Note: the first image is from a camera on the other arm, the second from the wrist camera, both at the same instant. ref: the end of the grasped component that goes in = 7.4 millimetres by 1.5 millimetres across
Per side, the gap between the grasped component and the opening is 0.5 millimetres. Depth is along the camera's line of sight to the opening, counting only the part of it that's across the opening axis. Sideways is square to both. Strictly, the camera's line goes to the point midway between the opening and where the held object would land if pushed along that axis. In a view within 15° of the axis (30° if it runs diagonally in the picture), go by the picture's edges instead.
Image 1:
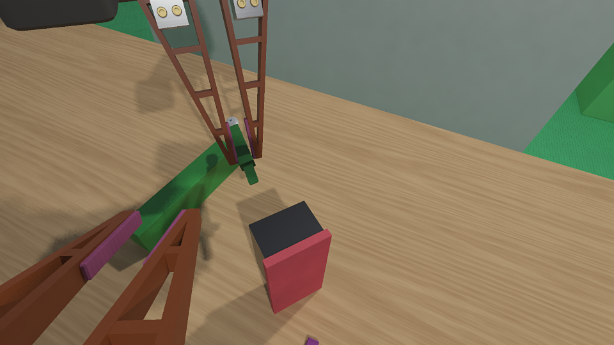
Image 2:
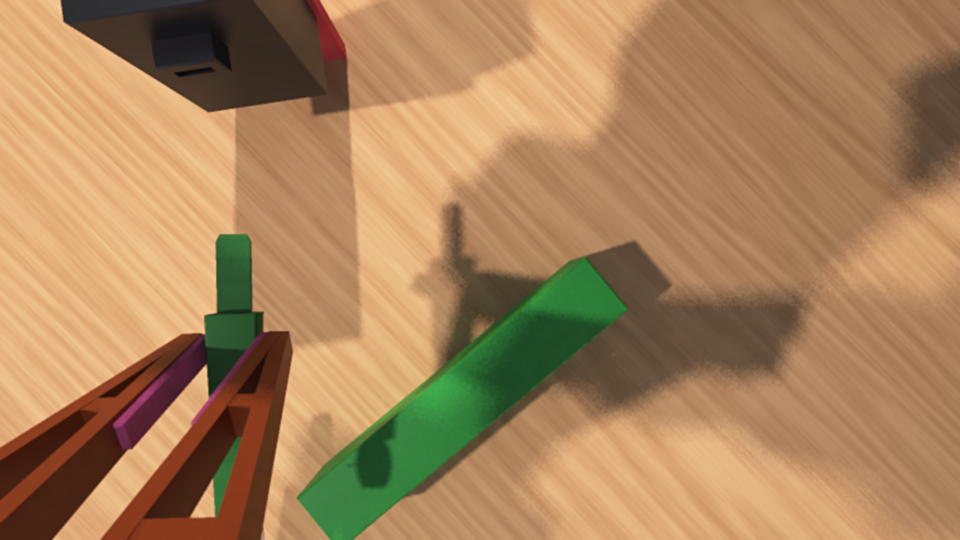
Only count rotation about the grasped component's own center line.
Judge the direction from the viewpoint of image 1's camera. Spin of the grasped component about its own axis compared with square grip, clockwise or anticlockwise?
anticlockwise
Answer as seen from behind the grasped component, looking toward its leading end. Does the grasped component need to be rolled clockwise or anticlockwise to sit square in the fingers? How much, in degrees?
anticlockwise, 11.6°
